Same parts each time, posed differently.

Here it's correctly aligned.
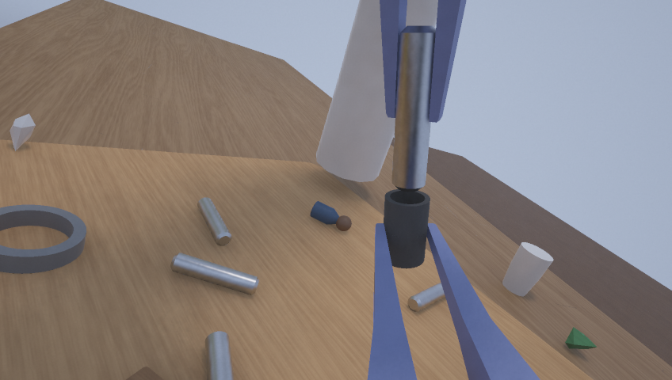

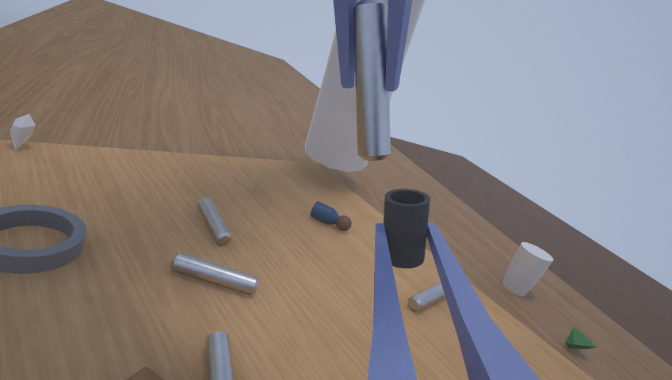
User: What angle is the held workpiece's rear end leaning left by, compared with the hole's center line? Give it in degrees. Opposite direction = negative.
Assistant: 4
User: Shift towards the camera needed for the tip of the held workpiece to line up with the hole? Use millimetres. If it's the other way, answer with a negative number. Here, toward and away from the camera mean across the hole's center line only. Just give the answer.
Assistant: 4.5
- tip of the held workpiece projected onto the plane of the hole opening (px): [373, 190]
